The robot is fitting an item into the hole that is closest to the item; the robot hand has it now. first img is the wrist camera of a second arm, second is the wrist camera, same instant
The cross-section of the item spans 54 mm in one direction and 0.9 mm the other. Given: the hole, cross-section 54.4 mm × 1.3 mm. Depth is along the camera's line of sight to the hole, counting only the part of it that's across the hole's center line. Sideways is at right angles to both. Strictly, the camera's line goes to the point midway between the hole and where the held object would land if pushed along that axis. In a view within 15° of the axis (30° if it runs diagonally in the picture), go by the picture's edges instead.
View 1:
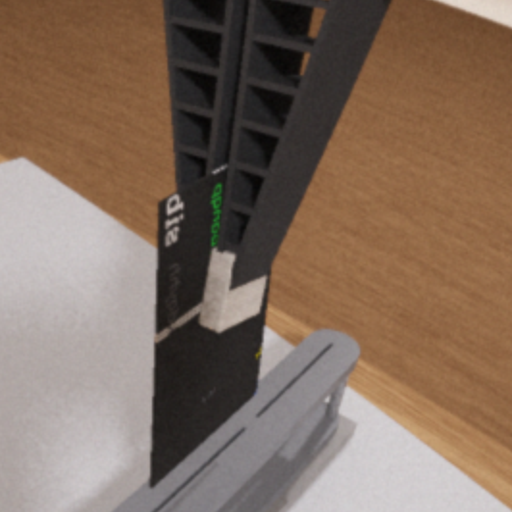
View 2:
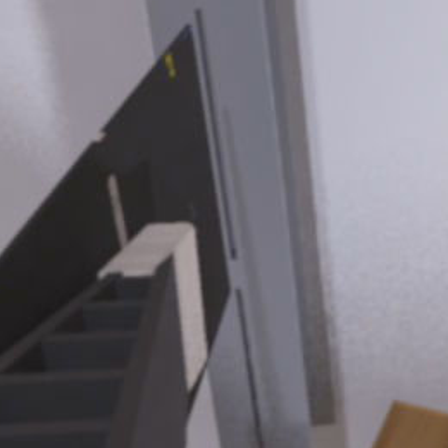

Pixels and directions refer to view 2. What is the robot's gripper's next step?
Swing the item's tail end 4 degrees right, pivoting on its tip. Shift the item 1.4 mm away from the camera. Then slide it straight in.

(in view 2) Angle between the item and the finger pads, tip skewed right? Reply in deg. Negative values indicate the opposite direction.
0
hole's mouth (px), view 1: (196, 472)
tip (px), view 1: (206, 438)
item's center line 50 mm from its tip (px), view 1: (218, 292)
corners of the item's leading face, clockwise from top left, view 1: (152, 485), (252, 394), (254, 396), (154, 486)
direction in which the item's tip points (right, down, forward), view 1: [0.02, 0.81, 0.59]
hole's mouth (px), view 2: (217, 143)
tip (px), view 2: (210, 166)
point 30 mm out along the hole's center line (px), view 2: (196, 211)
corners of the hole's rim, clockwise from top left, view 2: (195, 14), (202, 14), (236, 257), (230, 257)
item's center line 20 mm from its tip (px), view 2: (186, 217)
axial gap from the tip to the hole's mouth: 14.2 mm
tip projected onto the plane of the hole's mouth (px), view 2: (219, 137)
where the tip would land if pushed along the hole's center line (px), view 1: (200, 471)
